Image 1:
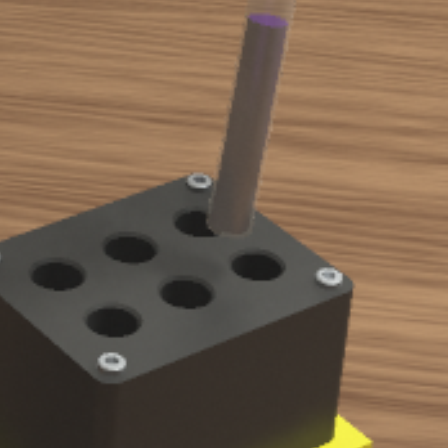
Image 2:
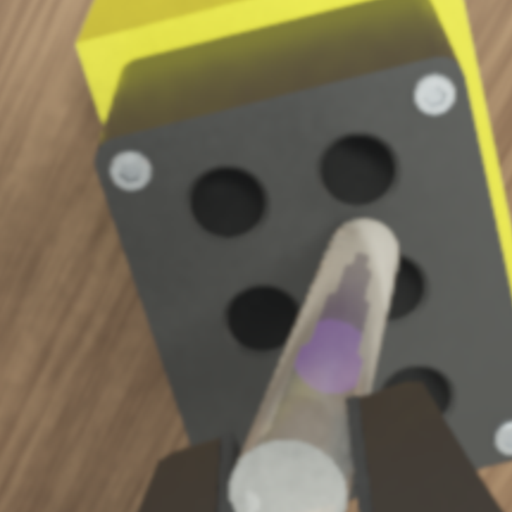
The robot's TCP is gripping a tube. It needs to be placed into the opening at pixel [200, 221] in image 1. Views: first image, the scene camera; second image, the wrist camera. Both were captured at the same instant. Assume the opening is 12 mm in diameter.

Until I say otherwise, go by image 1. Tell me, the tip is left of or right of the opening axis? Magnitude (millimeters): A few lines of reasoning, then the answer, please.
Tip at (228, 229), opening at (200, 221)
Gap along the axis ≈ 11.7 mm
Pushed straight in, it lands at (224, 271)
Its miss has a component of 28.7 px right
Scale that way ≈ 4.15 px/mm
Offset = 28.7 / 4.15 = 6.9 mm
So: 6.9 mm right
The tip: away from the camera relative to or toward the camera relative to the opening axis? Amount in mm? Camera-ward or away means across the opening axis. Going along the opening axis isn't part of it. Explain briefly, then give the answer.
Image 1: tip at (228, 229), opening at (200, 221)
Image 2: tip at (364, 252), opening at (227, 205)
Let g be the gap along the axis, d the offset away from image 1's camera, and s the offset to the right in image 1
s ≈ 6.9 mm
In image 1 it looks -1.2 mm out along the axis: 0.84 g + 0.54 d = -1.2
In image 2 it looks 21.4 mm across the axis (right is positive): -0.92 d + 0.4 s = 21.4
Solving: g = 11.6 mm, d = -20.3 mm
So: 20.3 mm toward
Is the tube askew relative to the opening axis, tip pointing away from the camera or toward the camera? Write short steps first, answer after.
If it were straight, the tube would be seen about 57° from end-on
It's seen about 69° from end-on
Its back end leans 69 - 57 = 12° away from the camera, so its tip points toward the camera
So: Toward
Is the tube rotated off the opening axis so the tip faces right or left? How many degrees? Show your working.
Tip at (228, 229)
50 mm back along its center line: (266, 30)
If it were straight, that would be at (246, 44)
The difference has a component of 18.2 px right
At about 4.4 px/mm, that's 18.2 / 4.4 = 4.1 mm
Its back end leans asin(4.1 / 50) = 5° that way, so its tip points left
So: 5° left
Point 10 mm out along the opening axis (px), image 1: (203, 187)
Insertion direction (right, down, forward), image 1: [-0.04, 0.89, 0.46]
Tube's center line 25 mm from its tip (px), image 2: (350, 295)
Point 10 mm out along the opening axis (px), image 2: (226, 229)
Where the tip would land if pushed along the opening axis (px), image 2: (359, 223)
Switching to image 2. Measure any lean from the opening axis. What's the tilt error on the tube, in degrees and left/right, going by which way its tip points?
8° right
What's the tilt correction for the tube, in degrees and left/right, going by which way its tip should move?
8° left
